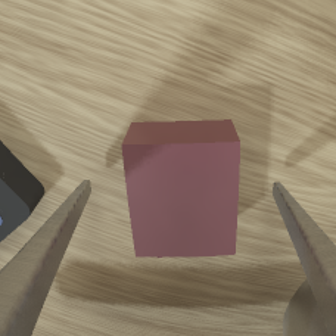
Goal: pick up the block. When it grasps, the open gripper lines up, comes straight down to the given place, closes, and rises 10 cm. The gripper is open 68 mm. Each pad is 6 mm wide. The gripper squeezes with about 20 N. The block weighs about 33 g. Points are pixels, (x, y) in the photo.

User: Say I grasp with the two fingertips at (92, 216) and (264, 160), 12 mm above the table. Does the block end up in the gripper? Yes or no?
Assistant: Yes
